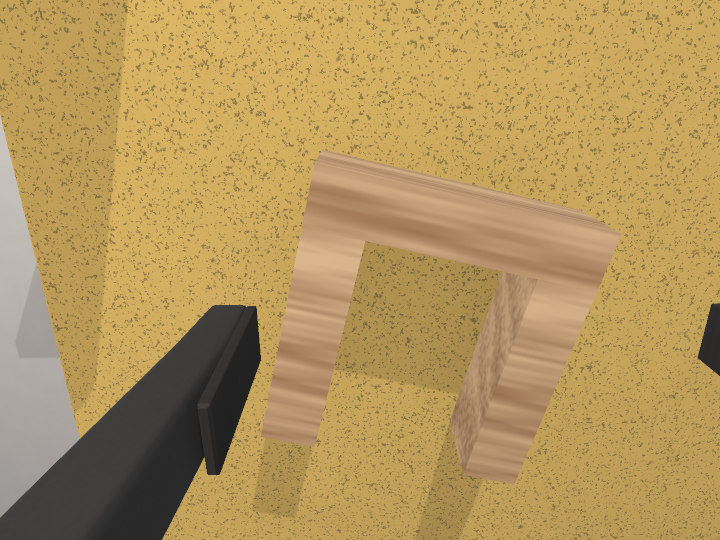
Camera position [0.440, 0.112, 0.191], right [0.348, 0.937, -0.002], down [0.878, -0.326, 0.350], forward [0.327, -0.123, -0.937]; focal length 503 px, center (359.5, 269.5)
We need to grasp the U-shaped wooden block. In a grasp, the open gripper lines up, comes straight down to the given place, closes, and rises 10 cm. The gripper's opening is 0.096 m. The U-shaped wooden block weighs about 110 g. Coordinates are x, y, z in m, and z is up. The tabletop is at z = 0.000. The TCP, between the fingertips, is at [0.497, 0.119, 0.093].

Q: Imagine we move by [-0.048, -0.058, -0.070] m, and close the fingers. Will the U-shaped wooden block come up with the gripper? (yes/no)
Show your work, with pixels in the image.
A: Open fingertips: [79, 167] and [369, 165]
Their height above the table: 0.023 m
Way in: a finger hits the U-shaped wooden block at [370, 175].
Answer: no
